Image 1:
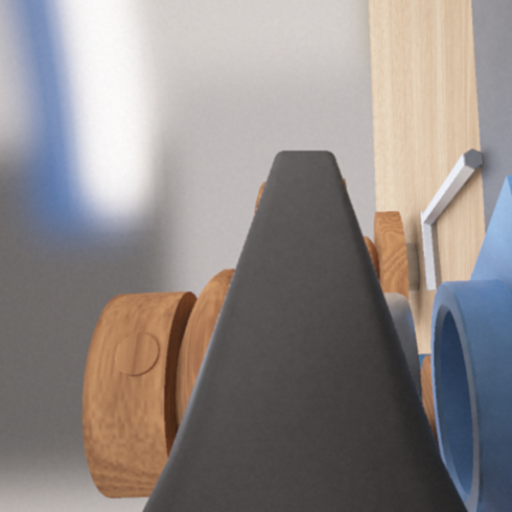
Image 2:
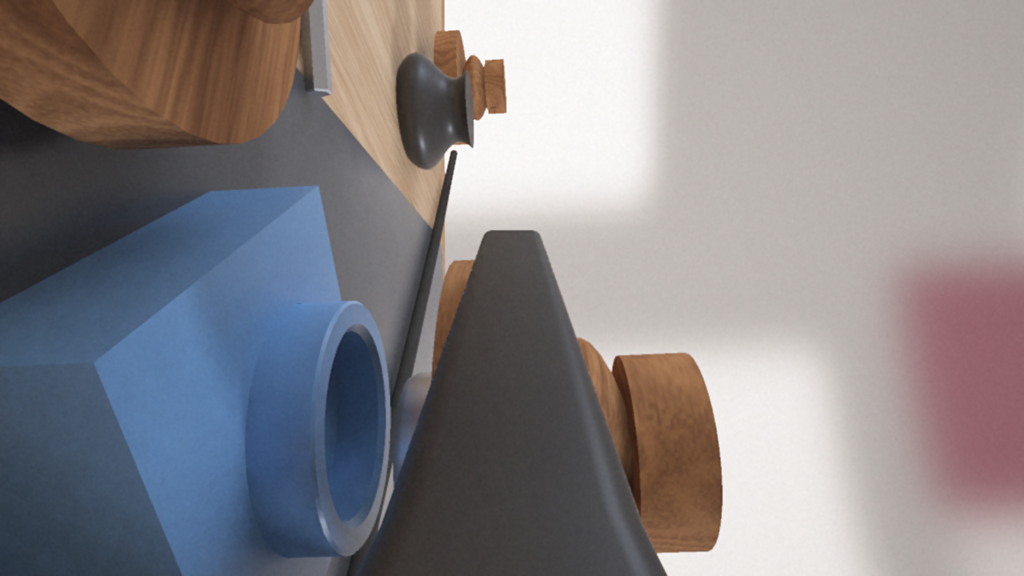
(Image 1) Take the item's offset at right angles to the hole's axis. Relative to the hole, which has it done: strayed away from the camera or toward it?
toward
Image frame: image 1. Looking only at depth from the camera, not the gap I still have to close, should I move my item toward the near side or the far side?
Toward the far side.
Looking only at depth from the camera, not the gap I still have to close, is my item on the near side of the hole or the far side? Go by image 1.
It's on the near side.
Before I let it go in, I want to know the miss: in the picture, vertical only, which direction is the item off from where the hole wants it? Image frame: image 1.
Up
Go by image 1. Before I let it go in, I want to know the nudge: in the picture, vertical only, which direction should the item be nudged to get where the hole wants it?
Down
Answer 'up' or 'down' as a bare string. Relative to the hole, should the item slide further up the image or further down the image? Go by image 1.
down
